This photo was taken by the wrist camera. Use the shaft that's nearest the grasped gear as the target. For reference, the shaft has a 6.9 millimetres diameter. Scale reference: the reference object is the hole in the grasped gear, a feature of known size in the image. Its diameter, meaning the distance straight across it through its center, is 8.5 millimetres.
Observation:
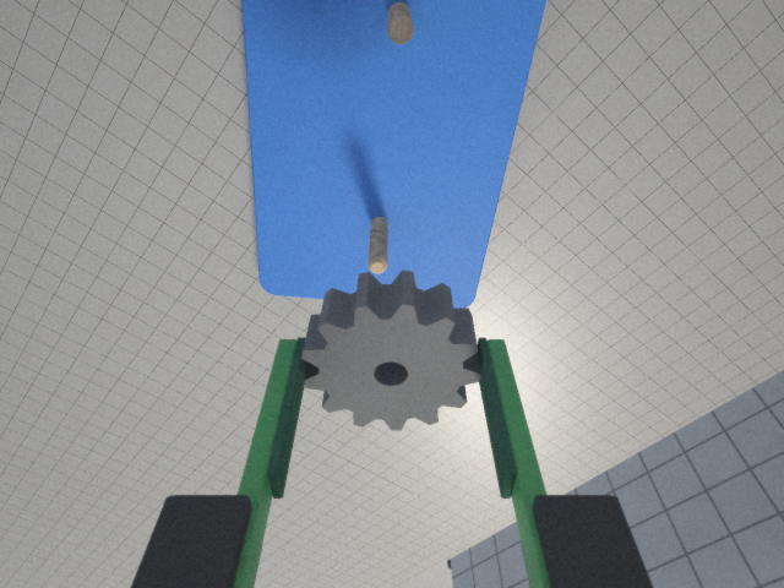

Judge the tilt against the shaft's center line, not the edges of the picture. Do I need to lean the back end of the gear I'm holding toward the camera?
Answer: Yes.
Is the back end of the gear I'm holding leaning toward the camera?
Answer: No.
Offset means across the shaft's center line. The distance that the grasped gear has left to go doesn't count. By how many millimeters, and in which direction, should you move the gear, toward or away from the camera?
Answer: 5.8 mm away from the camera
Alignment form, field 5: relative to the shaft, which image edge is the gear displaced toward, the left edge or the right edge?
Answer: Right edge
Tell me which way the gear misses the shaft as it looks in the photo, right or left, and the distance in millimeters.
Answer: Right, 4.8 millimeters
